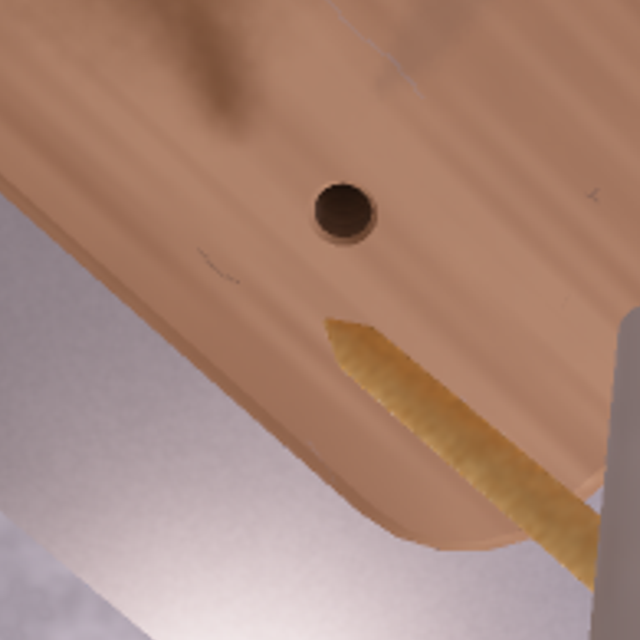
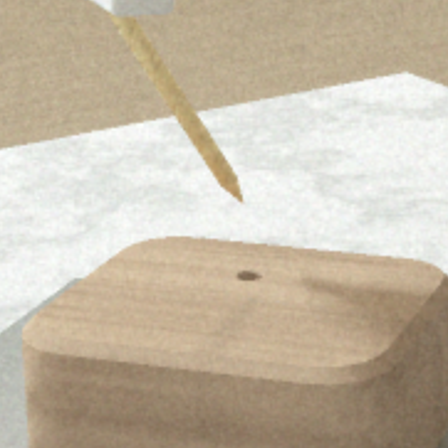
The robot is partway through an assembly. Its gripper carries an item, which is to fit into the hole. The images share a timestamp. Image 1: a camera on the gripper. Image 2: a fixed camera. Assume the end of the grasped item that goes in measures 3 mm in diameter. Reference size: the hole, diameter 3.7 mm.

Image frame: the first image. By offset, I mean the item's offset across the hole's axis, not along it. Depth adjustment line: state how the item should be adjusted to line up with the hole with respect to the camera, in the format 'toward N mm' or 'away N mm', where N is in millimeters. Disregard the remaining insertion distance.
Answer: toward 2.5 mm

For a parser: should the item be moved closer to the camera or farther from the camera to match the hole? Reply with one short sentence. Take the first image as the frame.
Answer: It should be moved closer to the camera.

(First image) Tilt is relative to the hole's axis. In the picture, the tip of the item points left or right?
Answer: left

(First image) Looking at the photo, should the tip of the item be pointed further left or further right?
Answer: It should be pointed further right.
